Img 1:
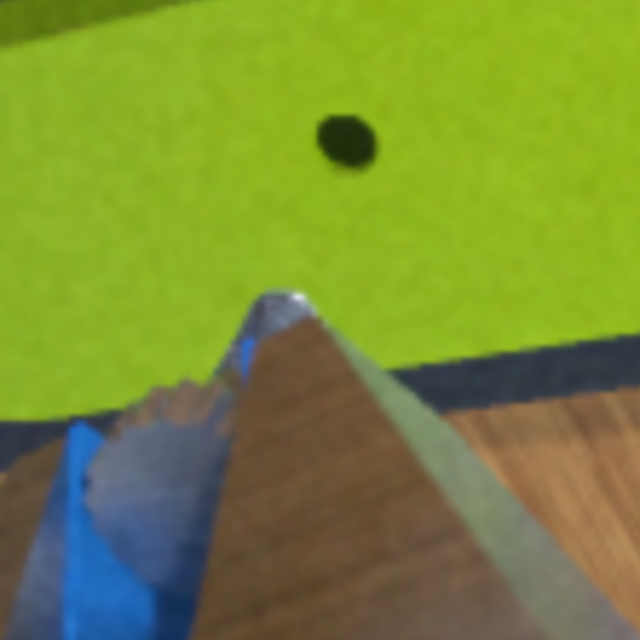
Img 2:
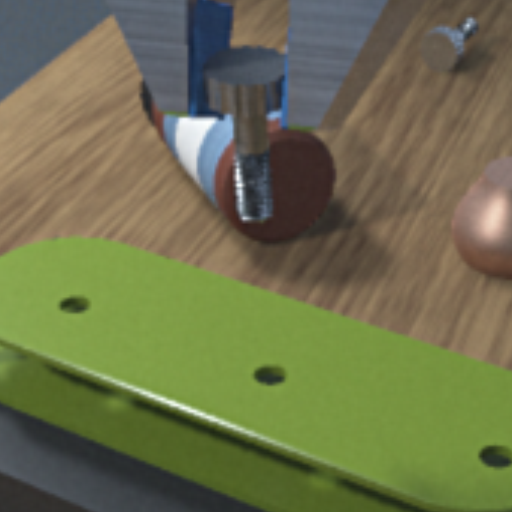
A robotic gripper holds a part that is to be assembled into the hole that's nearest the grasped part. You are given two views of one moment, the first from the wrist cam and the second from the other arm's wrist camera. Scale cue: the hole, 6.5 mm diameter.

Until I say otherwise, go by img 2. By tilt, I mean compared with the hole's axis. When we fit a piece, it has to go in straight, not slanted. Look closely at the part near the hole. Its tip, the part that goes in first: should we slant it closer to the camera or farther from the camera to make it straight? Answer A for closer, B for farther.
A

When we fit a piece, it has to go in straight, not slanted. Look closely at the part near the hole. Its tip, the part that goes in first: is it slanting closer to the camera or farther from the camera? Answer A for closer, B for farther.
B

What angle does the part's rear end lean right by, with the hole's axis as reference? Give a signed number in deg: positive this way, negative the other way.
-1

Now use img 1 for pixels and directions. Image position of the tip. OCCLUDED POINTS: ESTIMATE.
(284, 321)

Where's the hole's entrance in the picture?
(345, 145)

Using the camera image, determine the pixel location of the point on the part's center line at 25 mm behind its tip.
(196, 493)

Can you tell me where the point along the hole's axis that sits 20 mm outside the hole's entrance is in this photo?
(303, 244)

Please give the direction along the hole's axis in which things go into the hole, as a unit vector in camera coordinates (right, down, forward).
[0.25, -0.56, 0.79]

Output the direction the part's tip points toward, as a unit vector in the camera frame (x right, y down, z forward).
[0.28, -0.51, 0.81]

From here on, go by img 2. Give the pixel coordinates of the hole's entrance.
(270, 375)

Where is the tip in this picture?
(255, 213)

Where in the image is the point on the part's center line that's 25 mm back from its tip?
(247, 78)

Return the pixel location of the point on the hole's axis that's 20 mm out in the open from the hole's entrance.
(267, 285)

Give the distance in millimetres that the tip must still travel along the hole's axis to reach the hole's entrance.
34 mm

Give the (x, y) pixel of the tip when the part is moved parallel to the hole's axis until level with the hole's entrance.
(262, 373)

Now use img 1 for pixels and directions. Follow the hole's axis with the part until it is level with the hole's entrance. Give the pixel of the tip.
(358, 137)
